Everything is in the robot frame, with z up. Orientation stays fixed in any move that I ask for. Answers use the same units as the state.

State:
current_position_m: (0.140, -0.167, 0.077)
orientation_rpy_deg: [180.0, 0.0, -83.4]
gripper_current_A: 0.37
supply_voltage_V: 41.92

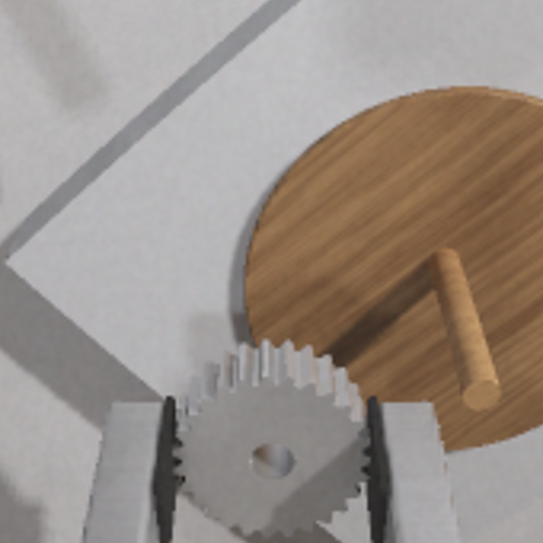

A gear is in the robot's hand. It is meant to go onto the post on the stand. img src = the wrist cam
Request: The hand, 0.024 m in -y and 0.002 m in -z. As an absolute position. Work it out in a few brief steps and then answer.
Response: Now at (0.140, -0.167, 0.077)
Move by (0.000, -0.024, -0.002)
x: 0.140 + 0.000 = 0.140
y: -0.167 - 0.024 = -0.191
z: 0.077 - 0.002 = 0.075
Final answer: (0.140, -0.191, 0.075)

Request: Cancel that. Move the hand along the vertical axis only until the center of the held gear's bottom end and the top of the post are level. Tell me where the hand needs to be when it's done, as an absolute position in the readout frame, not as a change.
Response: (0.140, -0.167, 0.073)
